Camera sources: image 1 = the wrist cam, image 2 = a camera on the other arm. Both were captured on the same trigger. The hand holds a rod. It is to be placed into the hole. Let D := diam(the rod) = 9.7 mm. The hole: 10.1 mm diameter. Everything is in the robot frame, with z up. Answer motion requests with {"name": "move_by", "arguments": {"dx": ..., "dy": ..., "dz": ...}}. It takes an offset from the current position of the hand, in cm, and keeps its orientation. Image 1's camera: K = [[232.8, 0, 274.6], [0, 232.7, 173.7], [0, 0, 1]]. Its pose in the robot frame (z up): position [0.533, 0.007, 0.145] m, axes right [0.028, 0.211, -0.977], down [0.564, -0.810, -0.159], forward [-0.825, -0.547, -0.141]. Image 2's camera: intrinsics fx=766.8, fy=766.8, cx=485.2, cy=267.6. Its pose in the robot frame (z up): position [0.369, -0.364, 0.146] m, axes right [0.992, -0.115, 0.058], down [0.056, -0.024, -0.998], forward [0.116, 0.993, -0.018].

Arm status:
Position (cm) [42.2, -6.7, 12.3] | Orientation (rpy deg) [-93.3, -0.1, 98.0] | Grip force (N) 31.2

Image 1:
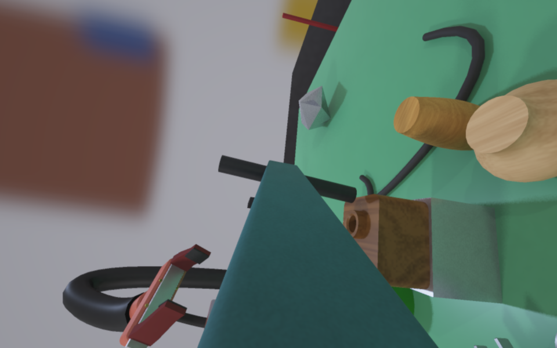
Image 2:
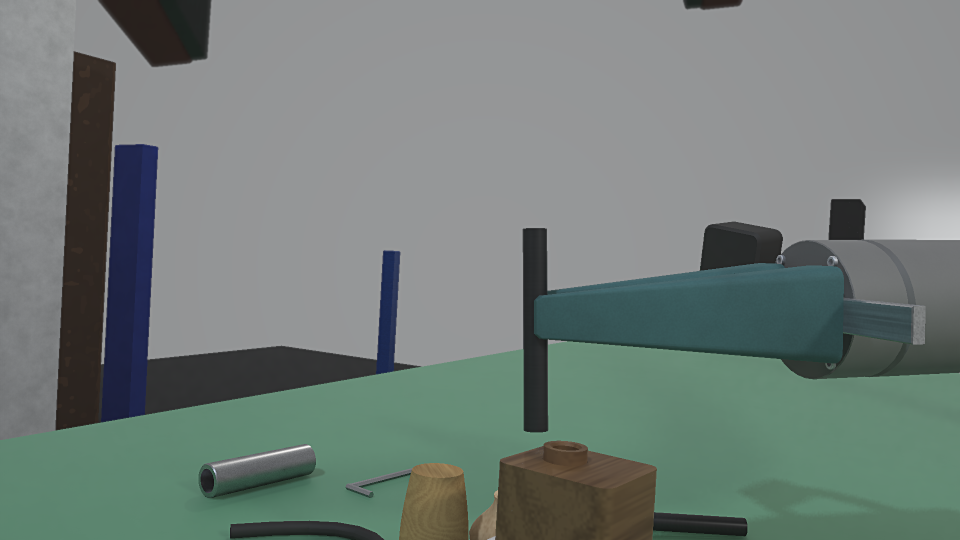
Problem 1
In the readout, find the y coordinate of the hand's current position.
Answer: -6.7 cm

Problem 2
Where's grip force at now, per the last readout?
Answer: 31.2 N
